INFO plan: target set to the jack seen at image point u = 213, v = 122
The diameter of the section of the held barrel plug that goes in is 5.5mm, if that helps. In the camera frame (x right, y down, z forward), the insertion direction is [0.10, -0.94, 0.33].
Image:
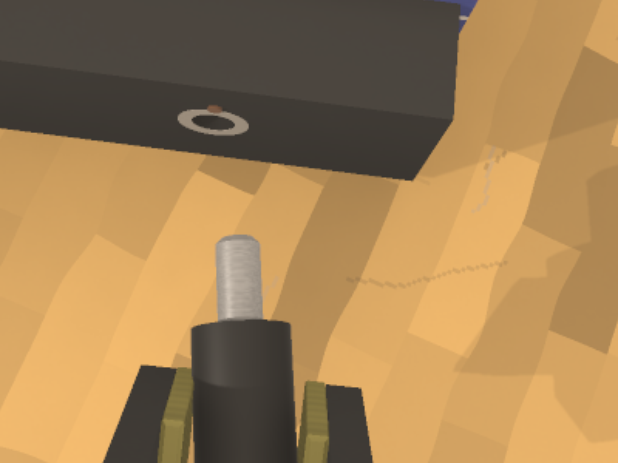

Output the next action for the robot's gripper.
Tilt the held barrel plug's back end 8.9 degrees left, pivoting on its tip. Move the held barrel plug 5.1 mm left and 17.1 mm farther from the camera. Then slide it straight in.
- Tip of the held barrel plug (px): (237, 237)
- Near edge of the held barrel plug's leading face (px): (238, 234)
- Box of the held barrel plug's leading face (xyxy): [221, 234, 252, 241]
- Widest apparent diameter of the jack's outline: 43 px
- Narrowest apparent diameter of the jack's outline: 15 px
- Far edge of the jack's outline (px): (212, 129)
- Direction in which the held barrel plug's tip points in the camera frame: [-0.05, -0.96, 0.28]
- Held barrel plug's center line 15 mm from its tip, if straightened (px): (222, 359)
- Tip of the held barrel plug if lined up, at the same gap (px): (194, 264)
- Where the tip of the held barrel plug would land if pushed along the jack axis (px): (256, 82)
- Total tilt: 9.2 degrees
